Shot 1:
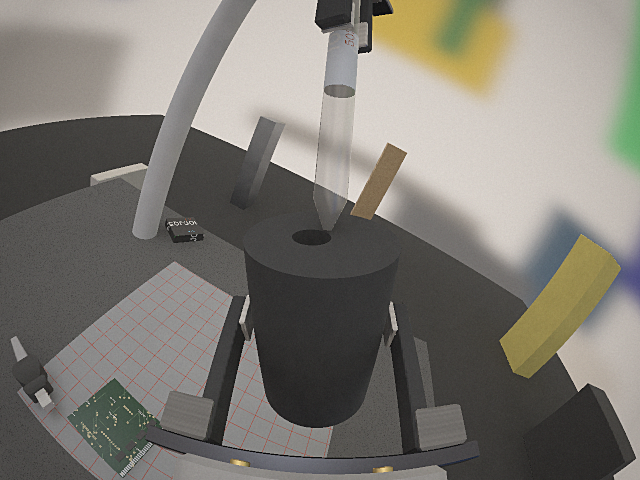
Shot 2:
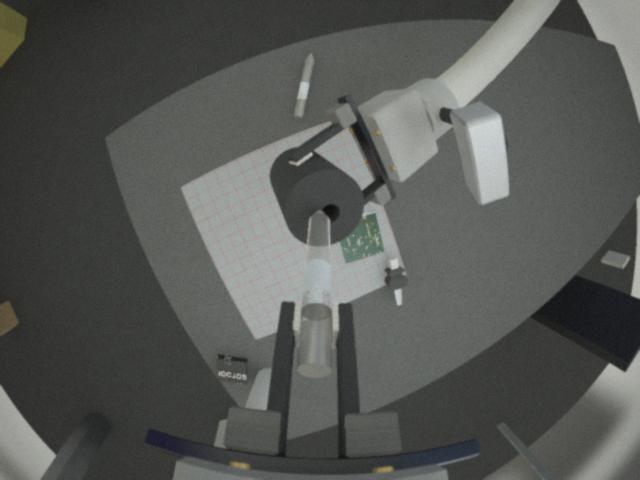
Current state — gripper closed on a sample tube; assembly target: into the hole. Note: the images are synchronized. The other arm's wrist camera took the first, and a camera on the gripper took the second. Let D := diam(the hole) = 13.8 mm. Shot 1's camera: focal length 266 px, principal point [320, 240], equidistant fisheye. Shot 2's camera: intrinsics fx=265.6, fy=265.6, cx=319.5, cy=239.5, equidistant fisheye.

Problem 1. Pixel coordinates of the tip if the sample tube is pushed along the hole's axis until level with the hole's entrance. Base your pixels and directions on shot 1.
[327, 231]

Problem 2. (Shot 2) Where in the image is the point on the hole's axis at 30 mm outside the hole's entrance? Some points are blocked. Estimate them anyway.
[346, 234]

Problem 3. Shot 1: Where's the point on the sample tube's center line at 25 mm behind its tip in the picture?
[333, 162]

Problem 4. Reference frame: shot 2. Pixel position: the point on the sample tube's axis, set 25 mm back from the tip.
[318, 234]

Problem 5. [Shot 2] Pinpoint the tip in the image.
[319, 212]

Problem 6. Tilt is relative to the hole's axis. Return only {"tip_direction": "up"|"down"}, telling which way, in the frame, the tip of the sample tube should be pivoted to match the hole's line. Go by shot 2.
{"tip_direction": "down"}

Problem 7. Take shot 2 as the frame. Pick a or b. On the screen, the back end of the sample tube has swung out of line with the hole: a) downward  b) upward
a

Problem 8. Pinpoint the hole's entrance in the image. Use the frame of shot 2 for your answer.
[330, 213]

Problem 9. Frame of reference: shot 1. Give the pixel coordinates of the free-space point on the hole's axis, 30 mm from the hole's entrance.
[314, 149]

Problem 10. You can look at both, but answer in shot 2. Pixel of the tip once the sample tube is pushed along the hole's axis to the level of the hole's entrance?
[319, 212]

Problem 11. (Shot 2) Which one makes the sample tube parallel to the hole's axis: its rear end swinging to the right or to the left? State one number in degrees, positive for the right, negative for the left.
17

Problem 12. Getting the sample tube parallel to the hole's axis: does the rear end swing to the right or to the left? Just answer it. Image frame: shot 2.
Right

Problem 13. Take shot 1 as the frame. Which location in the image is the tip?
[327, 230]

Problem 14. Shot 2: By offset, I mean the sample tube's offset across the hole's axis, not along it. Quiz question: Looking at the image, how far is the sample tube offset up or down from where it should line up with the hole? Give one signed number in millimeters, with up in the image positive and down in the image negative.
+2.1 mm

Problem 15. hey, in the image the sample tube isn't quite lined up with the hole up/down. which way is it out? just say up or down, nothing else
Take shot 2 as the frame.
up

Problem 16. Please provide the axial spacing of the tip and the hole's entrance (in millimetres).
0.6

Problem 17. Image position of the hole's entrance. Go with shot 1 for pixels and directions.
[311, 236]
